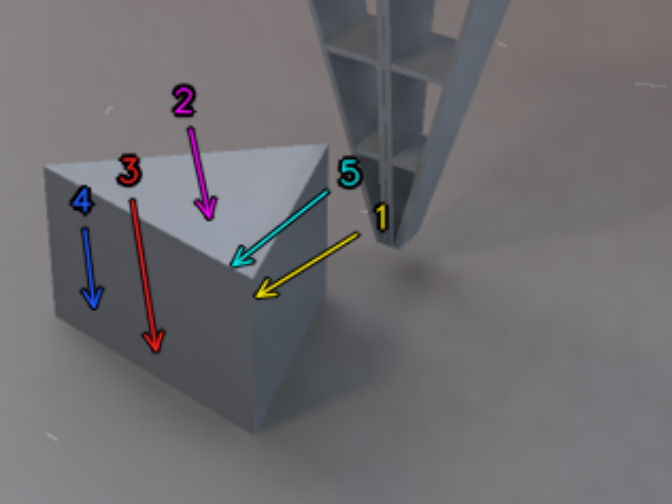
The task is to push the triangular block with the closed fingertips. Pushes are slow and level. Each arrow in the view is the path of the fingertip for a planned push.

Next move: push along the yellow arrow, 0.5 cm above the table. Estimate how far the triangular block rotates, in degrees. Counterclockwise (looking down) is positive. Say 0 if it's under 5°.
-8
